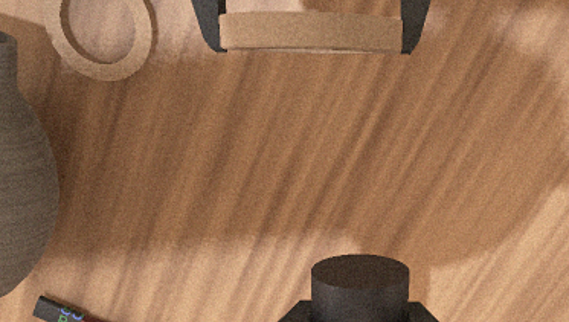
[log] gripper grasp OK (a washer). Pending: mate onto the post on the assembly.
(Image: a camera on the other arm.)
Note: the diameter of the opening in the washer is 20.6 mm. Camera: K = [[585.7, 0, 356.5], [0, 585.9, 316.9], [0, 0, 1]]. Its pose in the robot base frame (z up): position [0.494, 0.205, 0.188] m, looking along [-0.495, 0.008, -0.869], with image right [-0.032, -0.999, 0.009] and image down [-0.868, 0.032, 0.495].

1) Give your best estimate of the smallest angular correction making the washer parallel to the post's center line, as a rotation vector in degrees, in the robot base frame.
[0, -3, 1]
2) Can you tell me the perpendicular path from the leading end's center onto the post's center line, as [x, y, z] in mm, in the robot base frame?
[-0.6, -8.5, -2.5]
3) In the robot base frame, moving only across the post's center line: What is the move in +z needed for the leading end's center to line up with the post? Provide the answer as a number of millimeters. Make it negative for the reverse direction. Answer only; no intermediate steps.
-3
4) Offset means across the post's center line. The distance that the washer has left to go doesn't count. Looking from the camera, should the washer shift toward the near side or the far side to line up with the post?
Far side
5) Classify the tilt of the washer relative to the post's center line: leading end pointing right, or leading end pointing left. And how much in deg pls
Left, 1°
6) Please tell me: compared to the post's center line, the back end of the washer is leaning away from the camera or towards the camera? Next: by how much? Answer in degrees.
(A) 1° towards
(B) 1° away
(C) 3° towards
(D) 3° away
D
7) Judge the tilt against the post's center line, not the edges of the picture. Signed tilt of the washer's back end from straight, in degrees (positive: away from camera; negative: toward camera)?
+3°
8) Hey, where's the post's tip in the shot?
(360,270)
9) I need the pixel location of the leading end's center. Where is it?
(312,51)
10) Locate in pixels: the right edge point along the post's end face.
(409,270)
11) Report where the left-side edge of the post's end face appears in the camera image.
(310,270)
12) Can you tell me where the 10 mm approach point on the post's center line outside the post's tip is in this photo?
(361,221)
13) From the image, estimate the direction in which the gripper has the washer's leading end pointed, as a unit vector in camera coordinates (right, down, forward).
[-0.02, 0.92, 0.39]
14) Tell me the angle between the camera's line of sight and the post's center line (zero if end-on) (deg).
69°
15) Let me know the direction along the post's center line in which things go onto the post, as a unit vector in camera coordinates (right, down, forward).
[-0.01, 0.90, 0.43]
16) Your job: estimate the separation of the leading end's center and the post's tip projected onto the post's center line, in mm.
40 mm
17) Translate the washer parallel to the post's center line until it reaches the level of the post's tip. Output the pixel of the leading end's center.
(316,274)
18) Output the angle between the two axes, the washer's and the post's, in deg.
3°
